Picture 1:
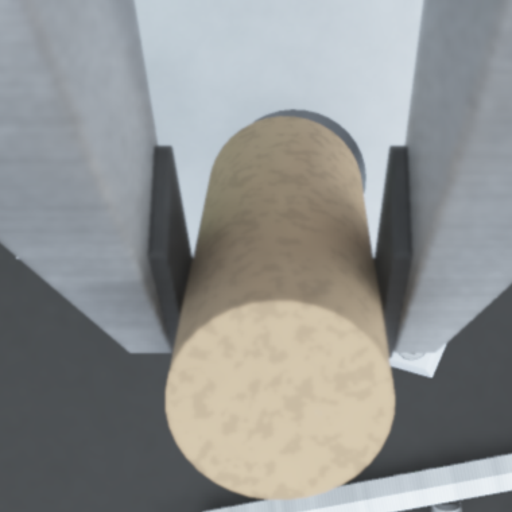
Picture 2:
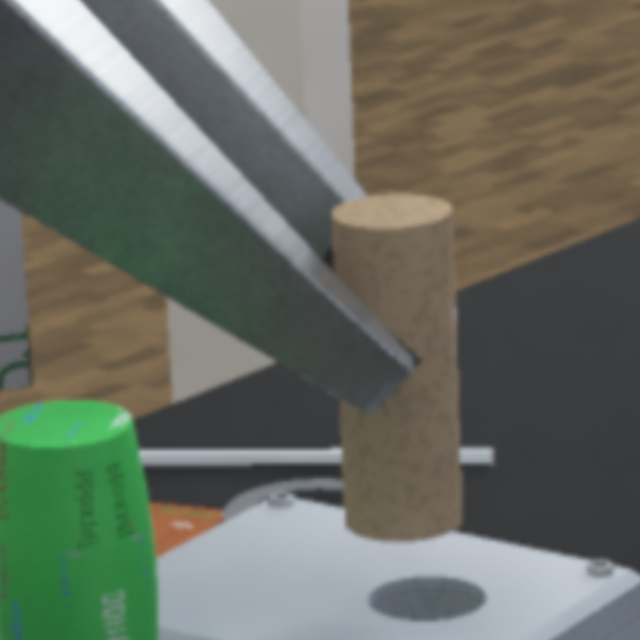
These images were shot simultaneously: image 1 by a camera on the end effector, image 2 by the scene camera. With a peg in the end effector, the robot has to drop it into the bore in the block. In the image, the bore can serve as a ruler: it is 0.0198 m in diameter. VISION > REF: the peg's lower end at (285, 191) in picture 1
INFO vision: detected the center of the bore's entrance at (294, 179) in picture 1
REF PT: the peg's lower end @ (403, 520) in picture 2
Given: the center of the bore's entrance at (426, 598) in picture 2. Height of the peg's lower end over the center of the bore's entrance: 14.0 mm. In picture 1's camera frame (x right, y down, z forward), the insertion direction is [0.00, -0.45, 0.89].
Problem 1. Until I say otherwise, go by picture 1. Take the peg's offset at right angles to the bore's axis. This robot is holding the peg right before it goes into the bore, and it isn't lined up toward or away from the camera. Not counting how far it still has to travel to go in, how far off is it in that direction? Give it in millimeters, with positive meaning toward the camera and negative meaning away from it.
+3 mm

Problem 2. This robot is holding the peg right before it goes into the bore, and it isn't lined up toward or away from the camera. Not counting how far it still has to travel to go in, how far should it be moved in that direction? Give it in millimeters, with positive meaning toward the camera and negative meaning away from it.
-3 mm

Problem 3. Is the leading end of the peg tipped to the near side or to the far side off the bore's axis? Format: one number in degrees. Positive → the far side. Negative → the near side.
0
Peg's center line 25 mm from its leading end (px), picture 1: (283, 270)
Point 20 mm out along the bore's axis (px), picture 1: (294, 233)
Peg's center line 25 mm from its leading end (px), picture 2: (397, 378)
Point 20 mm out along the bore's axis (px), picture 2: (423, 486)
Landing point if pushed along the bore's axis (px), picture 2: (406, 599)
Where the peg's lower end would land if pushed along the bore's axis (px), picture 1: (286, 156)
